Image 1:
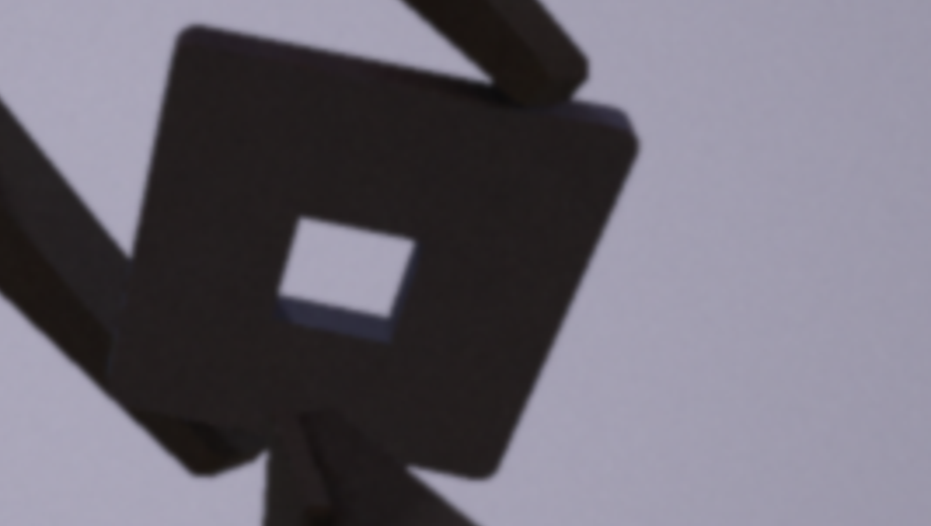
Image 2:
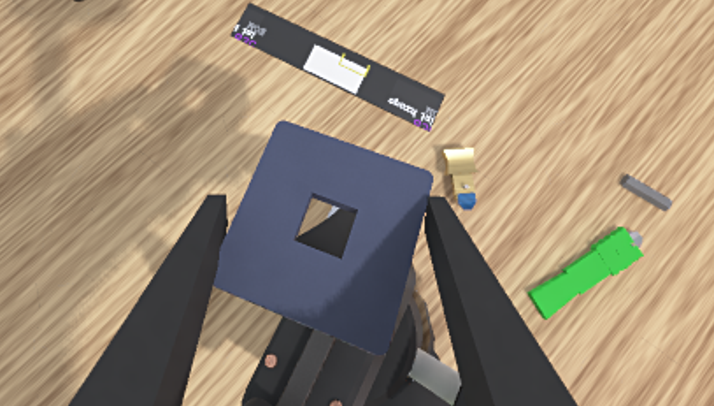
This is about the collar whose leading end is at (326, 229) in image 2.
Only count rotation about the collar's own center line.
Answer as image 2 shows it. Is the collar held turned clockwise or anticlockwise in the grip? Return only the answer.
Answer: clockwise
